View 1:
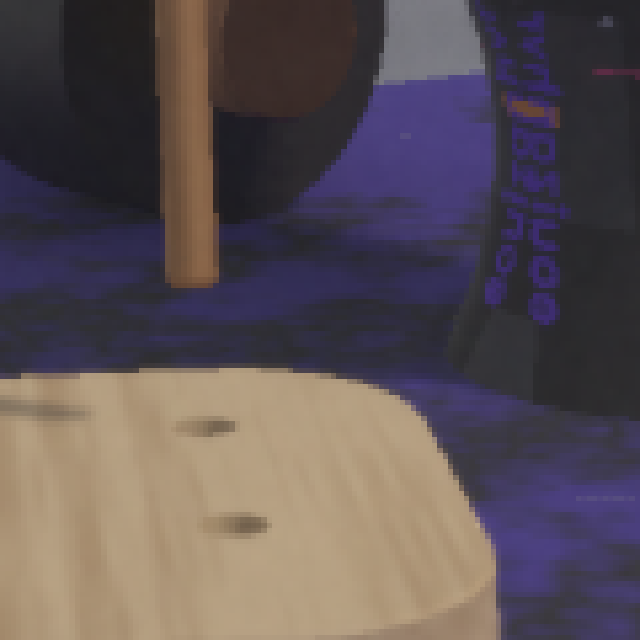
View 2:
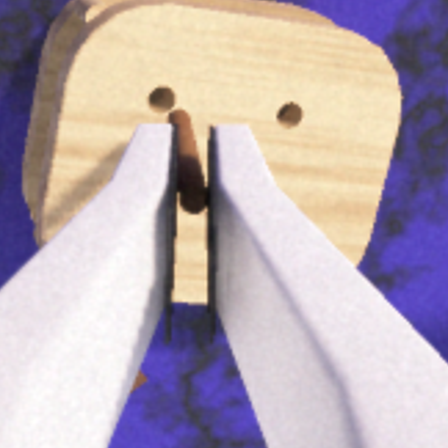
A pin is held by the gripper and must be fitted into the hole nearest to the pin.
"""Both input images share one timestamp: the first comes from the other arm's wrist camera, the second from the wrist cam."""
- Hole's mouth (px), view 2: (161, 99)
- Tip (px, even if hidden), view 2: (178, 119)
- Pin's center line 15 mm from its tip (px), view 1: (183, 96)
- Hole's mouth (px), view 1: (203, 427)
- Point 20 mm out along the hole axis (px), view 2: (194, 133)
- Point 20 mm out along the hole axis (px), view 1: (190, 175)
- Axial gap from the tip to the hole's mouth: 11.0 mm
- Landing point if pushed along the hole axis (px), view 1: (199, 427)
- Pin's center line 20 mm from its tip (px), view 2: (184, 149)
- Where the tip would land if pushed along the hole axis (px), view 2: (161, 101)

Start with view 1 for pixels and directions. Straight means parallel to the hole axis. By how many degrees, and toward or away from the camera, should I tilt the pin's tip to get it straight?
14 degrees, away from the camera.

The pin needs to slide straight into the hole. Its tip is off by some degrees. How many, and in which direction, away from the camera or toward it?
14 degrees, toward the camera.

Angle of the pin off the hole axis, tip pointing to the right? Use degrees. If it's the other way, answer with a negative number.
0
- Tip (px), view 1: (192, 288)

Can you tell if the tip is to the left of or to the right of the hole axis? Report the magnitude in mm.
Left, 0.3 mm

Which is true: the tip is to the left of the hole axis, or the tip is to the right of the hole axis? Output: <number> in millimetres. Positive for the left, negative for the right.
+0.3

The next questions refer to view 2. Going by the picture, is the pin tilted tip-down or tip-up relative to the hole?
tip-down

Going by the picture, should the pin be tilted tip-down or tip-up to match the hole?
tip-up
